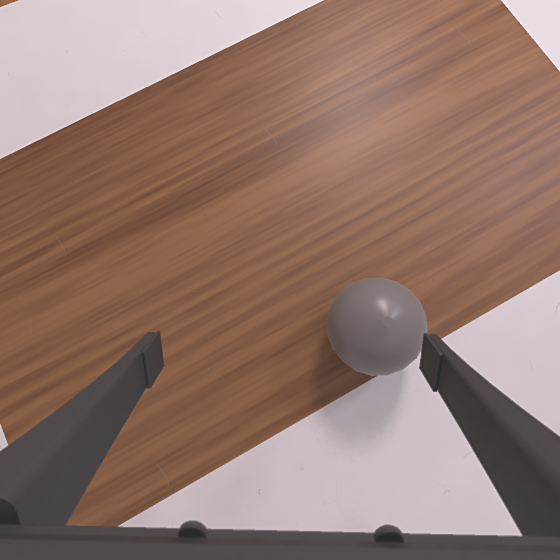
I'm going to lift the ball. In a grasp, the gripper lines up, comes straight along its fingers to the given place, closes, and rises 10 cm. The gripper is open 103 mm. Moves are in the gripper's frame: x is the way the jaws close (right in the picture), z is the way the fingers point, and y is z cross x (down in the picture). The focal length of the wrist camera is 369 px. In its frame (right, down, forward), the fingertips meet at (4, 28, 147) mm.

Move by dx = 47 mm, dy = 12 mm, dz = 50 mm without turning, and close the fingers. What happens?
It's held firmly, and lifts cleanly.

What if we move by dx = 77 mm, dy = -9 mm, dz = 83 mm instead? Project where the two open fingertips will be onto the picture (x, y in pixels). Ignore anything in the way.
(332, 267) and (506, 267)

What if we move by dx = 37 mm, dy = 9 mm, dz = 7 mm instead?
(256, 359) and (503, 362)
